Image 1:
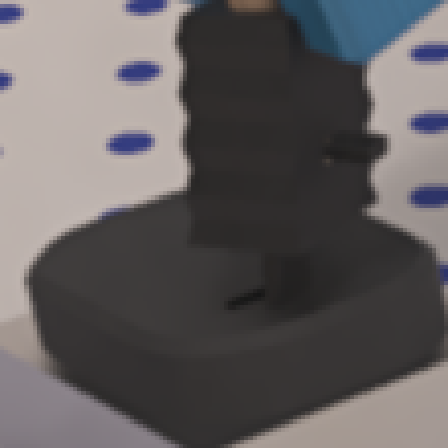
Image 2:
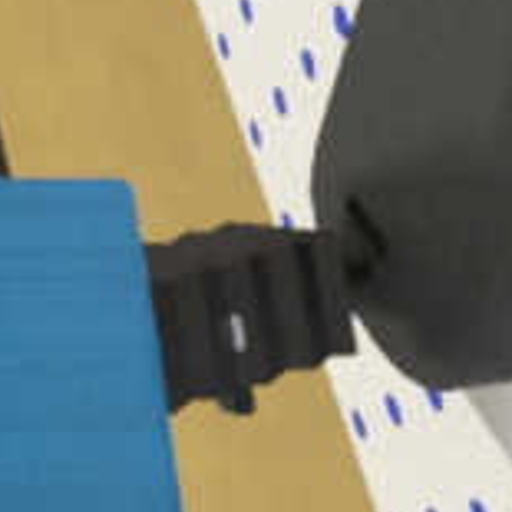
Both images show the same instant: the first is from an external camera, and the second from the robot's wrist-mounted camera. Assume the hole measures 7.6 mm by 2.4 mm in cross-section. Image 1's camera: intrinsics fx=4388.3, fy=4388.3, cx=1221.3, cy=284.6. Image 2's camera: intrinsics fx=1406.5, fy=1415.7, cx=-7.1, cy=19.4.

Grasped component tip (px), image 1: [288, 296]
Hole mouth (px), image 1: [262, 292]
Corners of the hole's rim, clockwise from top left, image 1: [220, 303], [292, 276], [304, 282], [232, 309]
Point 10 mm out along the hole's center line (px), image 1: [240, 194]
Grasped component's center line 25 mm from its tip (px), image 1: [274, 35]
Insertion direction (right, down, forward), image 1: [0.12, 0.92, 0.38]
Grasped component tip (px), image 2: [349, 267]
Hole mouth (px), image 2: [365, 227]
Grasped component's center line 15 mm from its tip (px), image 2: [218, 304]
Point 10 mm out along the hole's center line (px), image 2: [270, 238]
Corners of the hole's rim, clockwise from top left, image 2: [350, 191], [388, 246], [381, 265], [344, 210]
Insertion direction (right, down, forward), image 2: [0.96, -0.06, 0.28]
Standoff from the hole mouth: 1 mm
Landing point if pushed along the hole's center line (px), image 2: [355, 266]
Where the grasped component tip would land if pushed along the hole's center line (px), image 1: [290, 302]
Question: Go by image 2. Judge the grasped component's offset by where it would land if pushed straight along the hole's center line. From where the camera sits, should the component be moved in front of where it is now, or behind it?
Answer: in front
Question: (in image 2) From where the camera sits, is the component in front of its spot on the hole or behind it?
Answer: behind
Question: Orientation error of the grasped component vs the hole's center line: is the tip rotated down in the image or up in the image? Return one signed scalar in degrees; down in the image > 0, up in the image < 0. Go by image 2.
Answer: -7
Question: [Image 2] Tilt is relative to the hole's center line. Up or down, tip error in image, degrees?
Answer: Up 7°
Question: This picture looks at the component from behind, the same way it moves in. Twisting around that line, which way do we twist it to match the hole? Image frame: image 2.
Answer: Clockwise.
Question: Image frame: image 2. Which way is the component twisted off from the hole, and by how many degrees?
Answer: Counterclockwise, 38°
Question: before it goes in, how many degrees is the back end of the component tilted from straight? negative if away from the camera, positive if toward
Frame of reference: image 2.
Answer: +6°
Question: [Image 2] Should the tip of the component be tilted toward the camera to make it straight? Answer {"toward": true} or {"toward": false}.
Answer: {"toward": true}
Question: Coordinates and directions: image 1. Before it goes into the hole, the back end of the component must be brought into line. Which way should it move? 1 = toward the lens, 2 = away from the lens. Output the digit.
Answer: 1
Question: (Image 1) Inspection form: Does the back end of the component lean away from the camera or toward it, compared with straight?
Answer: The back end leans 3° away from the camera.
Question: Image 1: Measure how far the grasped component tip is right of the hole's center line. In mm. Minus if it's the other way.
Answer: 2
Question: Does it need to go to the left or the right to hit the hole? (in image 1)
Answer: left
